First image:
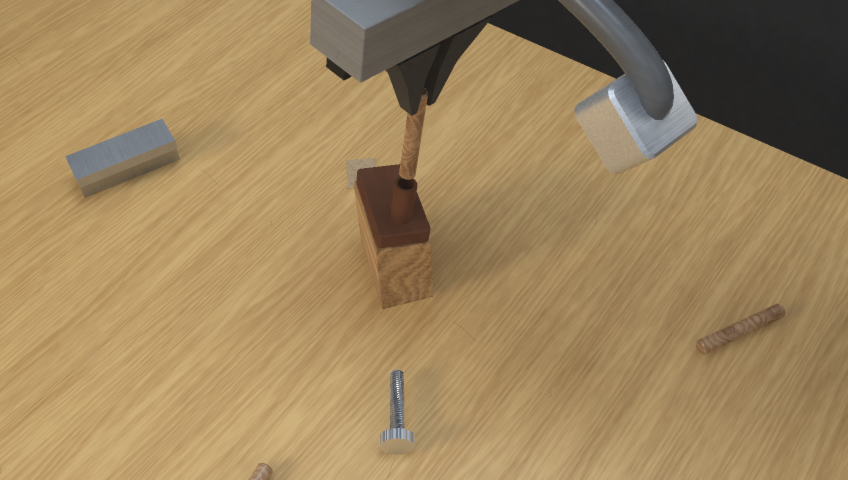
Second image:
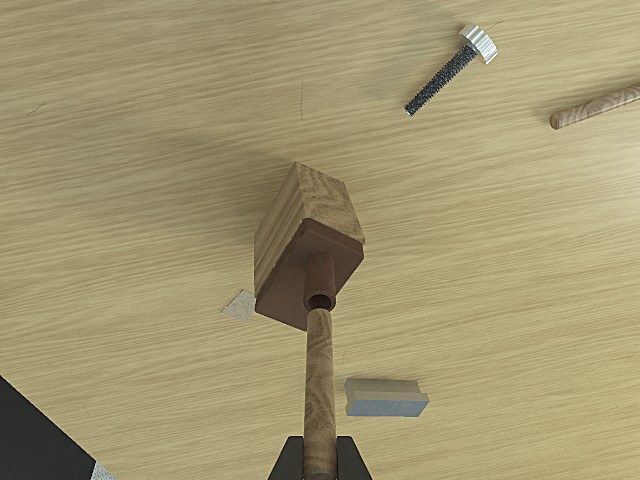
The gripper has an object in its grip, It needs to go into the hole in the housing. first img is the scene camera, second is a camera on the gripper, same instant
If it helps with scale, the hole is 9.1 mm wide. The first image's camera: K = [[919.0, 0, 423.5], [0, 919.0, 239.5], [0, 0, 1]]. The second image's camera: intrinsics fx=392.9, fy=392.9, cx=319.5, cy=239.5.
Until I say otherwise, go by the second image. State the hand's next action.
It's lined up and straight, so slide it straight in.
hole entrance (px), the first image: (406, 183)
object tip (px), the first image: (407, 174)
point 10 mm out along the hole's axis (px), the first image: (408, 170)
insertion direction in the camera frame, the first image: [-0.12, 0.66, 0.75]
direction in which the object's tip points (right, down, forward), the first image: [-0.12, 0.66, 0.75]
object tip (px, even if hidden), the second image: (319, 315)
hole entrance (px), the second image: (319, 303)
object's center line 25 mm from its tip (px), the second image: (319, 371)
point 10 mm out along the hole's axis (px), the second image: (319, 322)
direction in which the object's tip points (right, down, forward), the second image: [0.00, -0.54, 0.84]
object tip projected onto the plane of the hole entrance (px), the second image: (319, 303)
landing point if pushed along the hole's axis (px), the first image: (406, 183)
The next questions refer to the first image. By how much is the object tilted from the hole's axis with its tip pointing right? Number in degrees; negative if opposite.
0
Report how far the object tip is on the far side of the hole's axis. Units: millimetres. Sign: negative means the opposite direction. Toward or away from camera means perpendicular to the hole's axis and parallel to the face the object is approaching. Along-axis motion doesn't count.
0.1
